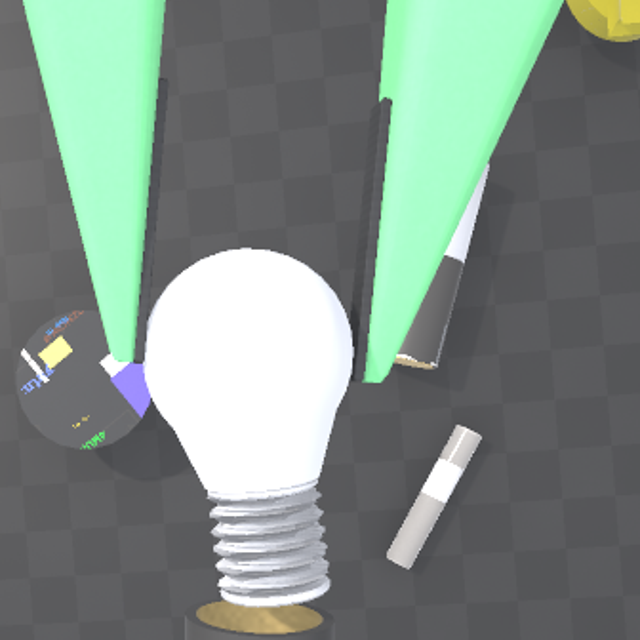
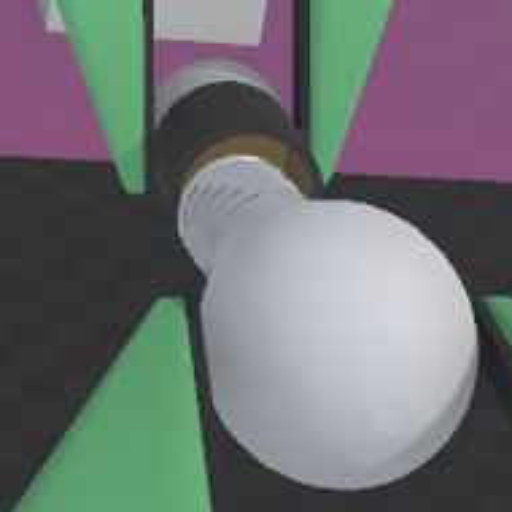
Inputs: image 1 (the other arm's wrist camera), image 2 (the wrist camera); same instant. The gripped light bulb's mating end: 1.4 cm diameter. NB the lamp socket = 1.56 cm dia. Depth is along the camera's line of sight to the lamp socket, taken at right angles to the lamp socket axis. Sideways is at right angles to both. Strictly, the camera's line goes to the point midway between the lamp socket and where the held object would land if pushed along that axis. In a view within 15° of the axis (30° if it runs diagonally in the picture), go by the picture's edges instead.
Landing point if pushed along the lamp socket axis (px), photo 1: [274, 615]
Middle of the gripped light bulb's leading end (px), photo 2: [234, 209]
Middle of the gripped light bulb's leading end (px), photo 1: [275, 591]
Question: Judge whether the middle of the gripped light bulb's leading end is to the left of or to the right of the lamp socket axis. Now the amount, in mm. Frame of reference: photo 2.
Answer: Left, 1.8 mm
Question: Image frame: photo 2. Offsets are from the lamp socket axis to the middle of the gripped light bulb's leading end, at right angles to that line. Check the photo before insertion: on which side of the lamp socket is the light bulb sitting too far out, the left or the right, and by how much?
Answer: The left, 1.8 mm
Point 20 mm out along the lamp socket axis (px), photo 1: [260, 455]
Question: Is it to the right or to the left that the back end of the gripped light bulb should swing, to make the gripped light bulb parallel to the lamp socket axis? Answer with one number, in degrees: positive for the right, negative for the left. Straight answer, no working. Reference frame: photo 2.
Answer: -7
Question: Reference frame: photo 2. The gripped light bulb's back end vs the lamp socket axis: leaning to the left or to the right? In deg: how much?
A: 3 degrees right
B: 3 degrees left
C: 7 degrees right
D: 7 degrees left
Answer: C
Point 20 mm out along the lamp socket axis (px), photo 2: [283, 280]
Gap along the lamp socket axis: 3.0 mm
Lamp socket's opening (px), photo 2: [246, 198]
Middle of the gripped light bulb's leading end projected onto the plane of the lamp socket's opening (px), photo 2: [229, 198]
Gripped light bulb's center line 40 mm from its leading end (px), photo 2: [382, 401]
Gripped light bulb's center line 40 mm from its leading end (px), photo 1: [235, 269]
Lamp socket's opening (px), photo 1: [258, 615]
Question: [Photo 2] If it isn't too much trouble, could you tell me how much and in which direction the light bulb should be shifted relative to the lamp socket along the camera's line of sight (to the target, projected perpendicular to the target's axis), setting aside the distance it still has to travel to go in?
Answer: 0.9 mm away from the camera
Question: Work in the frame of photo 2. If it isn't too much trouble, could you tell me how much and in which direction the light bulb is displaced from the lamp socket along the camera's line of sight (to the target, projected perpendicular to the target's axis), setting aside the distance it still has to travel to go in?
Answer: 0.9 mm toward the camera
